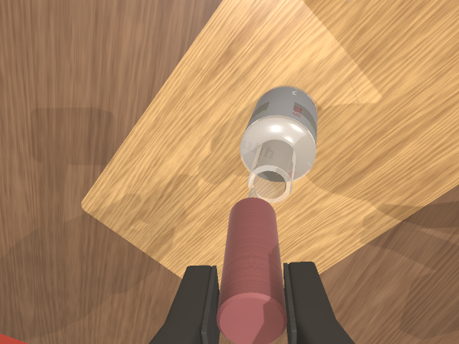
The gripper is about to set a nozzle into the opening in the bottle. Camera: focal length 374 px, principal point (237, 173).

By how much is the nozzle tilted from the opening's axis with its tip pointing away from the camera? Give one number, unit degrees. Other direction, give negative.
10
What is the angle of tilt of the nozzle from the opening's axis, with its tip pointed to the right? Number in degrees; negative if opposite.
-7
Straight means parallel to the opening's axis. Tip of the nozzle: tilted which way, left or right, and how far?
7° to the left
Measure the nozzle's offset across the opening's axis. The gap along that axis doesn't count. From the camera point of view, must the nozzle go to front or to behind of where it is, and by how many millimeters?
To front, 4.4 mm
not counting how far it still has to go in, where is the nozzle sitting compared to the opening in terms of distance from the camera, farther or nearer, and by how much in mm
farther, 4.4 mm
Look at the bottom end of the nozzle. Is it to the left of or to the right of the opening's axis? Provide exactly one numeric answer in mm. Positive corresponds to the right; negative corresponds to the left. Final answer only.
-7.7
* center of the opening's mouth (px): (269, 185)
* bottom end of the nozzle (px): (252, 189)
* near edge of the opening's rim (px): (273, 171)
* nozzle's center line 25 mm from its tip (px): (252, 213)
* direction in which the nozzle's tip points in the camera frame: [0.04, -0.39, 0.92]
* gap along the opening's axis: 1.4 mm
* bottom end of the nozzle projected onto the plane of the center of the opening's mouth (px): (253, 188)
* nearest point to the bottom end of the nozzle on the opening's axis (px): (269, 186)
